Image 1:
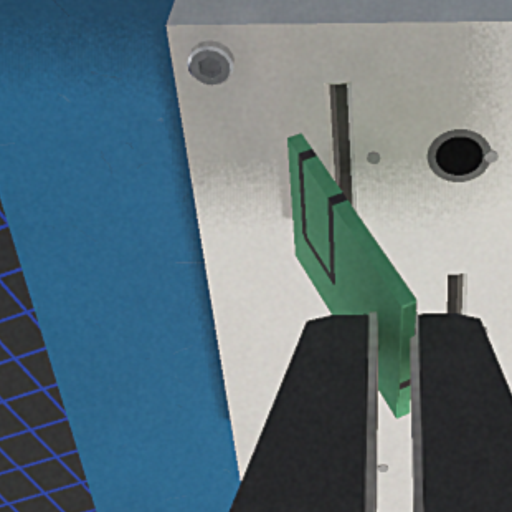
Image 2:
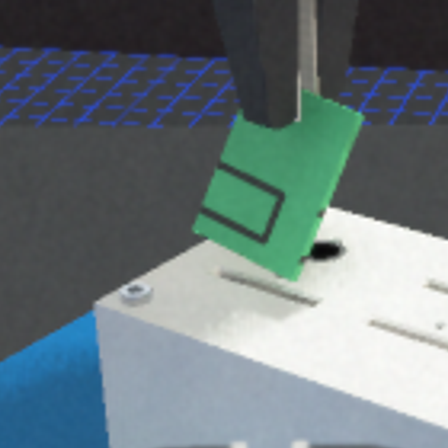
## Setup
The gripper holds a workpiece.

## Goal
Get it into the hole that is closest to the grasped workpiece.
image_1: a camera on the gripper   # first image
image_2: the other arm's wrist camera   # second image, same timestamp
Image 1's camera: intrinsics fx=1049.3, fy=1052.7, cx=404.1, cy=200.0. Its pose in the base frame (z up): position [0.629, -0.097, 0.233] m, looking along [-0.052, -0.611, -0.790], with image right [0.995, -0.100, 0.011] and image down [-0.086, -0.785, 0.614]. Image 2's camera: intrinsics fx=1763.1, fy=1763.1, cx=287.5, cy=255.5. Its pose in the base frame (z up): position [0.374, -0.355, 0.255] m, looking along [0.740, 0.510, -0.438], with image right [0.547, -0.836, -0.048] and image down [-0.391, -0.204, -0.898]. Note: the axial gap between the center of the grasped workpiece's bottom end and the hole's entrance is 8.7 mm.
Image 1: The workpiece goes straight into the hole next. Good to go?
Not yet. Swing the workpiece's rear end 29° left and 6° to the near side, pivoting on its leading end. Move the workpiece 5.9 mm right and 1.3 mm to the near side. Then guide it straight in.
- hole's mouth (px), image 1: (341, 157)
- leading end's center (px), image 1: (297, 196)
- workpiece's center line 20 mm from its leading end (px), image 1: (362, 296)
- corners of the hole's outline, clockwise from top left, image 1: (329, 86), (346, 86), (353, 221), (337, 222)
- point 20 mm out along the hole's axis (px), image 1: (336, 245)
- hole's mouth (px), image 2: (264, 285)
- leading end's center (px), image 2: (243, 256)
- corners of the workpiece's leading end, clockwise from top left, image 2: (192, 230), (198, 231), (297, 282), (290, 282)
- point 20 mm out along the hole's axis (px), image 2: (258, 187)
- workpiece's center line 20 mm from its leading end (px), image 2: (284, 153)
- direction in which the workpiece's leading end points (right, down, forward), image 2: [-0.37, 0.92, 0.14]
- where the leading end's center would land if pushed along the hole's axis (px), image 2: (246, 298)
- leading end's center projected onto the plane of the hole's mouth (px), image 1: (301, 160)
